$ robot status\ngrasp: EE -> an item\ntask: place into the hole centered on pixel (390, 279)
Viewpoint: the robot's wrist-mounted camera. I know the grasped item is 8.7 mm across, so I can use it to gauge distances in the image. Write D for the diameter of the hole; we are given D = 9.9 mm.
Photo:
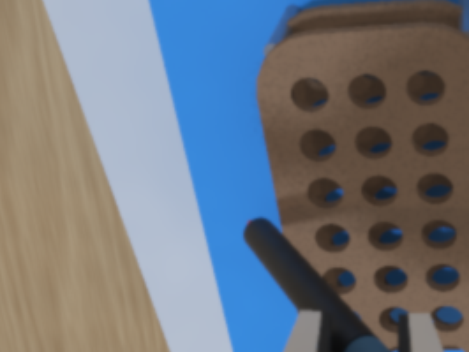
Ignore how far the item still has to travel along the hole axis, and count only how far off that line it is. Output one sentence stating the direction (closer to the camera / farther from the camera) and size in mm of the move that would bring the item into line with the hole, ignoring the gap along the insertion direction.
Move it 9.7 mm farther from the camera.
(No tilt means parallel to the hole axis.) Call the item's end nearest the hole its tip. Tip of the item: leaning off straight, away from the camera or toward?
Away
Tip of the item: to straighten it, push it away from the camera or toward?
Toward
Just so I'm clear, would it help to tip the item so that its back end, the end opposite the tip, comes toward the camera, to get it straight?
No
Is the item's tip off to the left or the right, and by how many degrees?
The left, 23°
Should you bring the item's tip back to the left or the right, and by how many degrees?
The right, 23°
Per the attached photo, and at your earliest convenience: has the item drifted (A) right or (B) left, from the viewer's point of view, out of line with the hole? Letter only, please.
B
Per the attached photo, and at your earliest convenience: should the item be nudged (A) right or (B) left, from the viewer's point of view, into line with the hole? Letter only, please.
A
